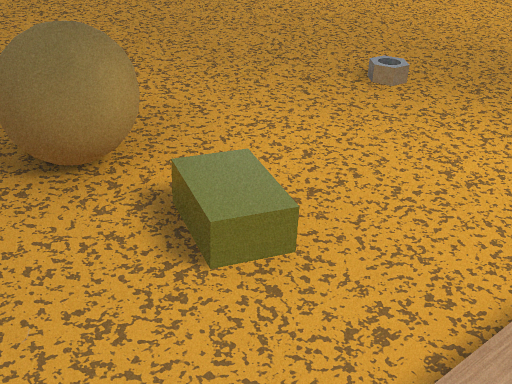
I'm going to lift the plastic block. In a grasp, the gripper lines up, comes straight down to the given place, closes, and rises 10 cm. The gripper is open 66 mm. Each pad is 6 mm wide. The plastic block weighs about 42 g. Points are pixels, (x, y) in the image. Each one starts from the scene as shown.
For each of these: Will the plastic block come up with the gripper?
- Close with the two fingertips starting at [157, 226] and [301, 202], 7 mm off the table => Yes.
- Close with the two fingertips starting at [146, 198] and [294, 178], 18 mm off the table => Yes.
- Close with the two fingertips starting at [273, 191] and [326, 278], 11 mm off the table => No.
